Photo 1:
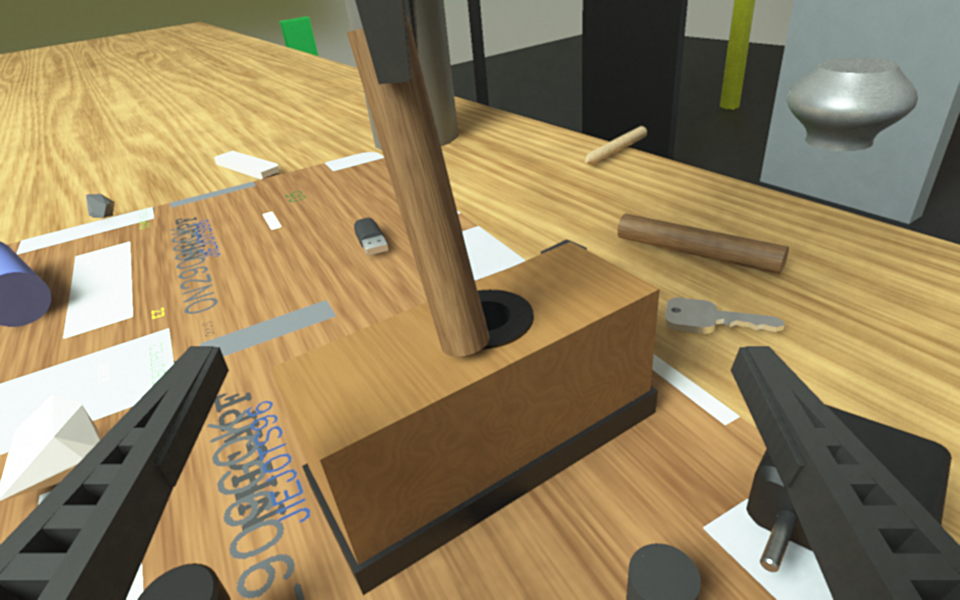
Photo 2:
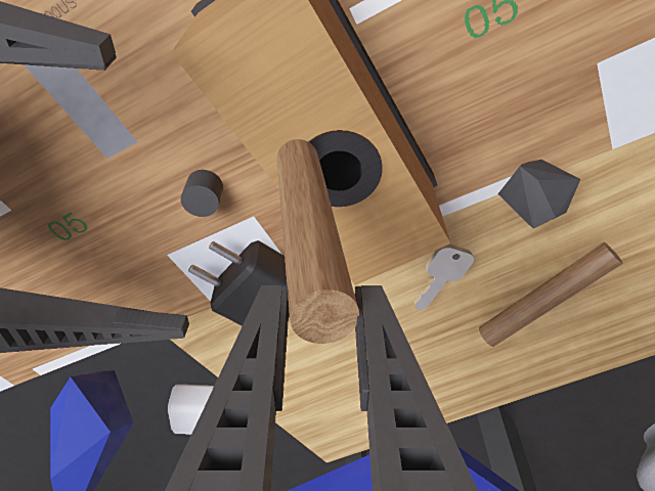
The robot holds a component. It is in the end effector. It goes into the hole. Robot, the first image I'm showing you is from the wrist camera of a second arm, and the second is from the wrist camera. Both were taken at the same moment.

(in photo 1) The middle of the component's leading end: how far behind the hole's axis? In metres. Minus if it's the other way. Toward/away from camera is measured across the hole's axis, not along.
-0.0132

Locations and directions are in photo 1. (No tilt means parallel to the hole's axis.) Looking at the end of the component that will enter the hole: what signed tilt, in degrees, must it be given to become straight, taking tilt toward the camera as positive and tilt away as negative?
-7°

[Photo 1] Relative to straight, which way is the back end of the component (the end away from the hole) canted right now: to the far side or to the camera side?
Far side

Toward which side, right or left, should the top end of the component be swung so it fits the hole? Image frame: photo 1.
right

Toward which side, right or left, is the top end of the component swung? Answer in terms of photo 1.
left
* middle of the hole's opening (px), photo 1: (484, 315)
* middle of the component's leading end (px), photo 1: (465, 342)
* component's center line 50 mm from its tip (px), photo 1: (415, 162)
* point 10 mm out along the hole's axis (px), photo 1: (481, 286)
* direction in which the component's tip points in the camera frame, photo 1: [0.22, 0.87, 0.45]
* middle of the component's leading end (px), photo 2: (297, 158)
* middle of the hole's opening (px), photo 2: (339, 171)
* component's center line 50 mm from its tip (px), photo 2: (311, 238)
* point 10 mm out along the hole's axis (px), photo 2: (339, 187)
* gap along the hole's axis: 0.0012 m
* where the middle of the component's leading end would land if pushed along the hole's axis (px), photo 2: (297, 157)
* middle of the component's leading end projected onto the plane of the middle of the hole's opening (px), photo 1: (465, 346)

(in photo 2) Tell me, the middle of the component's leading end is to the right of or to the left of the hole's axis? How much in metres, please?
left, 0.0137 m

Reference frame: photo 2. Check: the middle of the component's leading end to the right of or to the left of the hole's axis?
left

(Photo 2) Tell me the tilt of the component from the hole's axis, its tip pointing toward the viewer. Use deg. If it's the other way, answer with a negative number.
-7

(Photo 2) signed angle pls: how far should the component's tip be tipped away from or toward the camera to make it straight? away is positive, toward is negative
-7°
